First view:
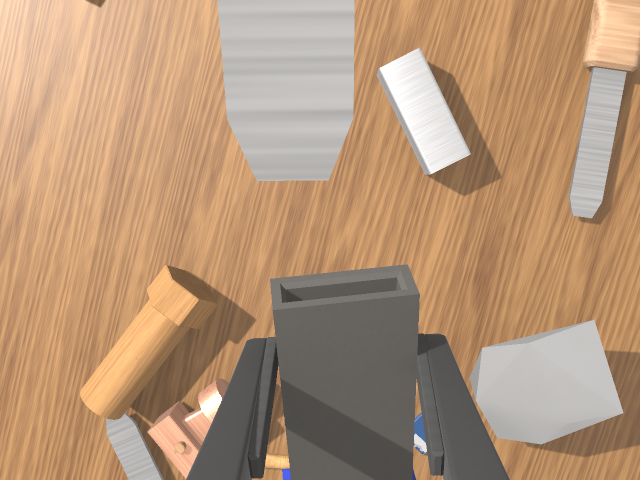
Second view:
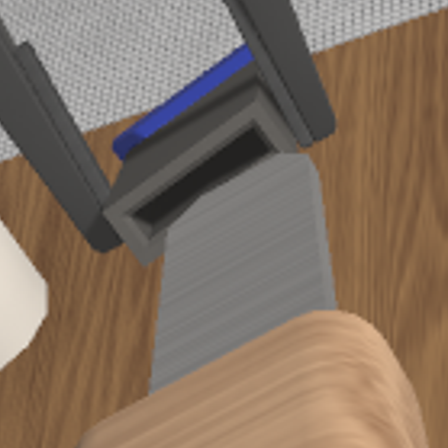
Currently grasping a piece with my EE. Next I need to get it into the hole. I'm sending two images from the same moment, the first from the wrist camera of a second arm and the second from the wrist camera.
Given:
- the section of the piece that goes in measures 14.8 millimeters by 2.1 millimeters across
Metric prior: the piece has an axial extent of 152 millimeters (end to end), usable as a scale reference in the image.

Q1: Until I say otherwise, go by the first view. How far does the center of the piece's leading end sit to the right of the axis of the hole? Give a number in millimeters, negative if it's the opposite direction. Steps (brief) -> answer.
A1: Leading end at (292, 179), hole at (343, 286)
Gap along the axis ≈ 17.1 mm
Pushed straight in, it lands at (301, 290)
Its miss has a component of 41.6 px to the left
Scale that way ≈ 7.25 px/mm
Offset = 41.6 / 7.25 = 5.7 mm
Final answer: -5.7
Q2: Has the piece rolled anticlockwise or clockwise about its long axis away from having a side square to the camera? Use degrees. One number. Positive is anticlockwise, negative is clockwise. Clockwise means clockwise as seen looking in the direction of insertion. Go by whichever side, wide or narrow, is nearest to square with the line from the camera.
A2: -3
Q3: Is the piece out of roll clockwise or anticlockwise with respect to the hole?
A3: Clockwise
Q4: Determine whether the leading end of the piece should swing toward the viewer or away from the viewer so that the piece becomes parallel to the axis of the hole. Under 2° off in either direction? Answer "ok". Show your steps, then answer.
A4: Leading end at (292, 179)
10 mm back along its center line: (290, 99)
If it were straight, that would be at (286, 101)
The difference has a component of 2.5 px away from the viewer
At about 3.02 px/mm, that's 2.5 / 3.02 = 0.8 mm
Its rear end leans asin(0.8 / 10) = 5° that way, so its leading end points toward the viewer
Final answer: Away
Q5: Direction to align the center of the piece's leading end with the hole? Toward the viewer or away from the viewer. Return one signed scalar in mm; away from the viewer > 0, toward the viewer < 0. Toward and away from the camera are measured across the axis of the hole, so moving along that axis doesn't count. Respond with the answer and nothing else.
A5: 0.5
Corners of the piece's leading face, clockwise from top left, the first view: (257, 177), (328, 177), (328, 180), (256, 181)
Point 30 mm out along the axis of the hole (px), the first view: (335, 73)
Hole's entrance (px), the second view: (199, 184)
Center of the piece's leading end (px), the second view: (242, 179)
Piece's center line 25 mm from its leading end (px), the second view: (242, 254)
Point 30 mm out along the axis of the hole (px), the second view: (189, 240)
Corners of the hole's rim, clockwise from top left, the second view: (129, 216), (252, 127), (270, 152), (147, 241)
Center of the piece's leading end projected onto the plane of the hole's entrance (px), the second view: (244, 152)
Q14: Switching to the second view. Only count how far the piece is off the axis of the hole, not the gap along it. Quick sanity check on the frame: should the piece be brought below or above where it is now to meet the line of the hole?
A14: Below
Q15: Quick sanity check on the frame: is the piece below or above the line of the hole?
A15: Above
